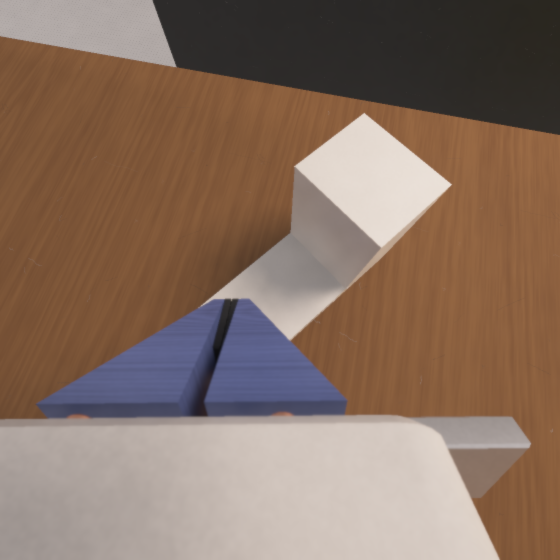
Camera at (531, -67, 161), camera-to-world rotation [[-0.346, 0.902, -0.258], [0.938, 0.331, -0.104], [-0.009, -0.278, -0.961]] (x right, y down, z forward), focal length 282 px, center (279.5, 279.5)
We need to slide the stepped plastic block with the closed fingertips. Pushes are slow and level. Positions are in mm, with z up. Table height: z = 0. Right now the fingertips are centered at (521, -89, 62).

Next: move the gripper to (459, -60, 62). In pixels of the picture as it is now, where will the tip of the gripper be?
(361, 193)

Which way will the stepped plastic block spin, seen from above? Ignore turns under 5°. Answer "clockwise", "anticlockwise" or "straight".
straight
